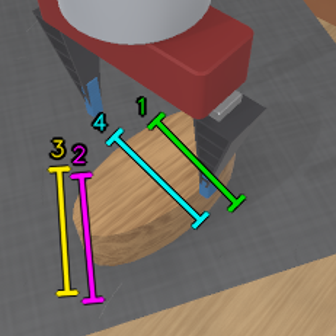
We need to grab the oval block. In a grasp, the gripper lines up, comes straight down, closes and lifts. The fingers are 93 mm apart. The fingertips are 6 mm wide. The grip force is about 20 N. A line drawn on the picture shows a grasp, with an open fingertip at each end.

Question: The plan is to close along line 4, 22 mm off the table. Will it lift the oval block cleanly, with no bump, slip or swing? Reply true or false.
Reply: true
